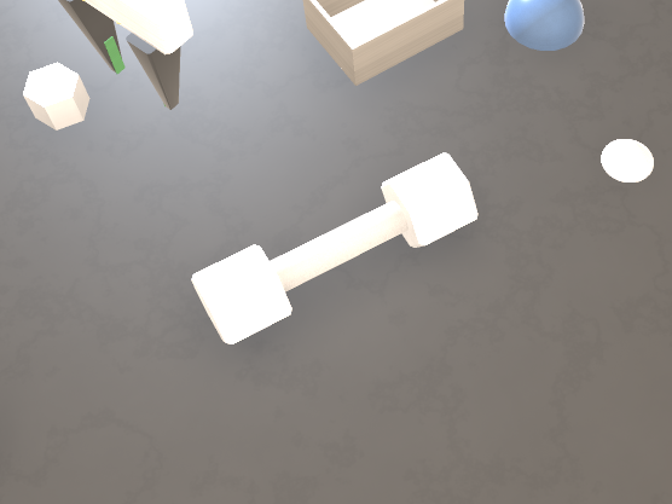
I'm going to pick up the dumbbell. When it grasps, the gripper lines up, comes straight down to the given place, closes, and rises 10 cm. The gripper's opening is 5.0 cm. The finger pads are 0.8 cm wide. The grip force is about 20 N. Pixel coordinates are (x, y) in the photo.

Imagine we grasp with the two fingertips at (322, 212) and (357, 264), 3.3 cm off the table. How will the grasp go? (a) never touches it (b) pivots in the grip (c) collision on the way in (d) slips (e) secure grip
d
